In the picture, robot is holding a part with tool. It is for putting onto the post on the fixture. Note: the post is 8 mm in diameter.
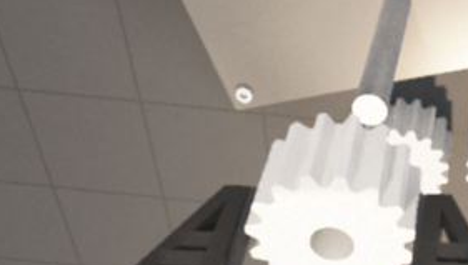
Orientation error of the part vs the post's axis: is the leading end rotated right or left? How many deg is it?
2 degrees left
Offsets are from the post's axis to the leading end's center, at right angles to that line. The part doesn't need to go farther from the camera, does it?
Yes, it does.
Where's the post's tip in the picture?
(369, 110)
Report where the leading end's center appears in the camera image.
(345, 180)
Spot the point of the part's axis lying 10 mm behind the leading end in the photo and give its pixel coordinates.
(338, 213)
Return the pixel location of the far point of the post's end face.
(366, 123)
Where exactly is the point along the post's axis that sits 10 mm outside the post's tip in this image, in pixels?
(363, 134)
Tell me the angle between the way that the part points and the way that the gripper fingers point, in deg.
8
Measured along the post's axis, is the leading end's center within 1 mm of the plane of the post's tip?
No
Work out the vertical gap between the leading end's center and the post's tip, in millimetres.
39
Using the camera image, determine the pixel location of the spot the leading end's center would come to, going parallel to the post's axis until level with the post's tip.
(373, 76)
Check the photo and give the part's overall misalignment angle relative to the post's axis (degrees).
2
